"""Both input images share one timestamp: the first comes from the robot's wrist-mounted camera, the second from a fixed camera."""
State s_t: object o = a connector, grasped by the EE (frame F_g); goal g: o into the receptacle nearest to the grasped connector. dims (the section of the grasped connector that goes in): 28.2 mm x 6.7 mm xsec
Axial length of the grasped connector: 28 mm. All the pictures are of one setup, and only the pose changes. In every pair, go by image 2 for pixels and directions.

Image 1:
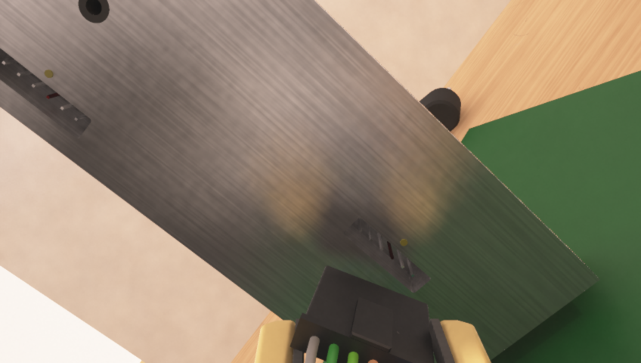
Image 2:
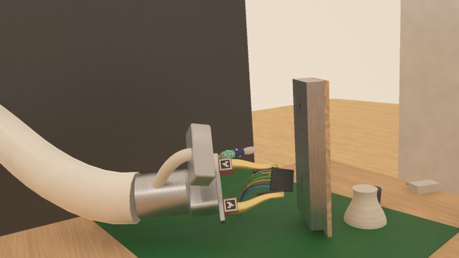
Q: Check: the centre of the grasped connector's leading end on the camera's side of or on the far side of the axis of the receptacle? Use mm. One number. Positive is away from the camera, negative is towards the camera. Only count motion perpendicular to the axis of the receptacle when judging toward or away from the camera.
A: 6.8
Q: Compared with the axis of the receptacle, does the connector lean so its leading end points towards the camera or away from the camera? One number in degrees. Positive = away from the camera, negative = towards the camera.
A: 4
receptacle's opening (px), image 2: (302,182)
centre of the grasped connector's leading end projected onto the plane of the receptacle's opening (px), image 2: (301,180)
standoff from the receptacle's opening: 10.8 mm

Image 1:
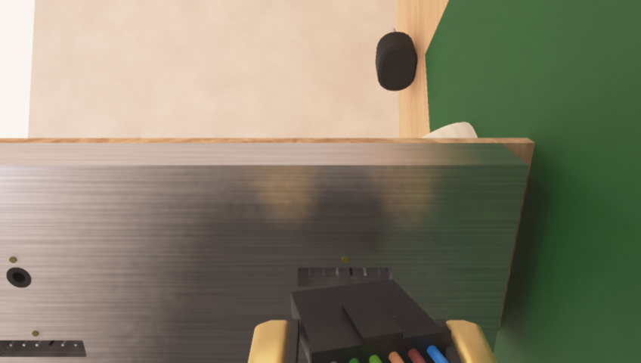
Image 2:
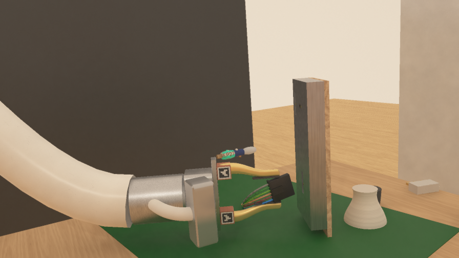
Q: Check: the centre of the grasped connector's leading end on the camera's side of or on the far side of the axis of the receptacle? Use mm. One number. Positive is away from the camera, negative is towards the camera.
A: -4.6
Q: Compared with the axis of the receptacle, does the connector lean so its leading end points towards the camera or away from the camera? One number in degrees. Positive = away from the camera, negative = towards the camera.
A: 6
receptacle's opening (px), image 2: (302,182)
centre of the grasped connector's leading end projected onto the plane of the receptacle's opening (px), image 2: (303,182)
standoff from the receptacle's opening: 15.3 mm

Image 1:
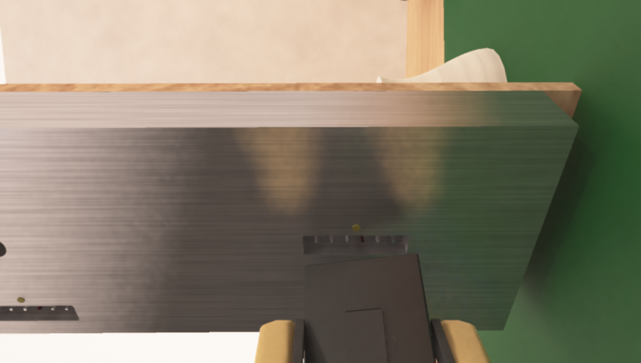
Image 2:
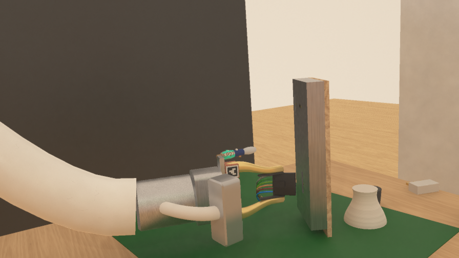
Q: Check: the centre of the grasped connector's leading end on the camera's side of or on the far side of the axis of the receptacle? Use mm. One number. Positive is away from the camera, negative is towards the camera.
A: -1.6
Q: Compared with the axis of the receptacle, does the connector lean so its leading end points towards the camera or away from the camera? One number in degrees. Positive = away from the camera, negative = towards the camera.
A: -19
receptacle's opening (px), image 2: (302,182)
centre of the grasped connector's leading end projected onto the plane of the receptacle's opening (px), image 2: (302,183)
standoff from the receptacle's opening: 9.2 mm

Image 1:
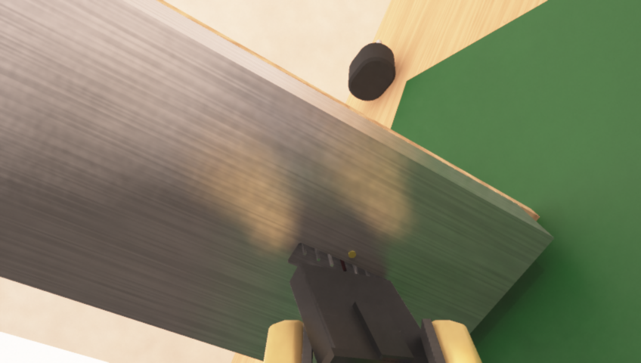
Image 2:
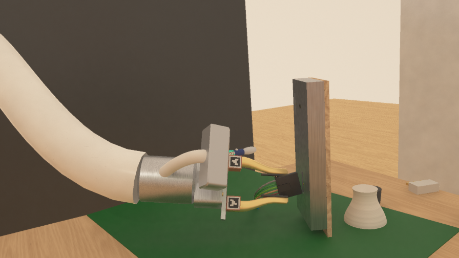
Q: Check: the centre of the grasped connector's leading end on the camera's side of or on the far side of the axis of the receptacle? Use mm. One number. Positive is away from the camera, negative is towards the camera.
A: 0.0
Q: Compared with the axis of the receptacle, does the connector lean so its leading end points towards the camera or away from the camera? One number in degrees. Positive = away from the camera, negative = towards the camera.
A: -2
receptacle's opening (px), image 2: (302,182)
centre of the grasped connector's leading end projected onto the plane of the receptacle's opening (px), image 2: (302,182)
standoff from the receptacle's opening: 4.1 mm
